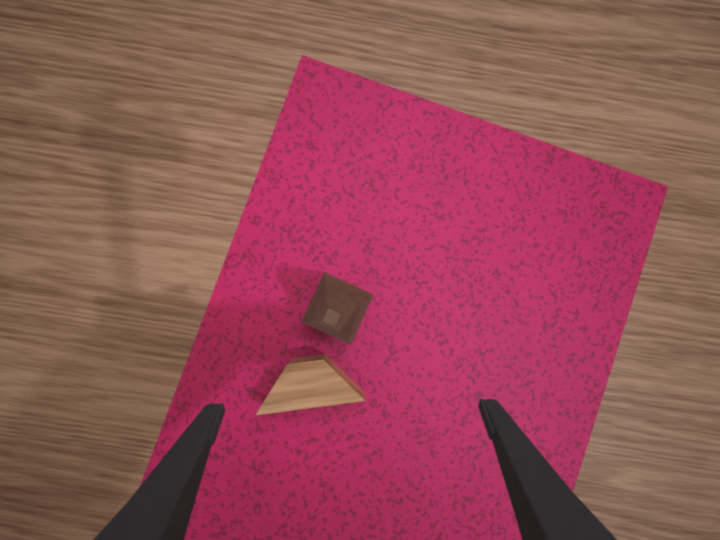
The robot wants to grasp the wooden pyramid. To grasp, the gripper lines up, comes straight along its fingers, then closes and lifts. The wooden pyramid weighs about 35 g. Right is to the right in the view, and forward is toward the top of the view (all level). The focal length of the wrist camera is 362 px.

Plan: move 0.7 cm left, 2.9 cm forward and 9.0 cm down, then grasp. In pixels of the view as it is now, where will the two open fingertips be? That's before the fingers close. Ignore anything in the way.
(264, 313) and (418, 311)

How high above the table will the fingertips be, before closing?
4.7 cm

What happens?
It's held firmly, and lifts cleanly.

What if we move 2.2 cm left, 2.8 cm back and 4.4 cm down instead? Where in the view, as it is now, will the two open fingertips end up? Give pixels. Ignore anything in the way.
(210, 436) and (406, 432)

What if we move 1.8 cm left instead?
(176, 408) and (431, 404)

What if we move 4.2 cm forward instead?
(226, 295) and (477, 292)

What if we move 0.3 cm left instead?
(215, 406) and (469, 402)
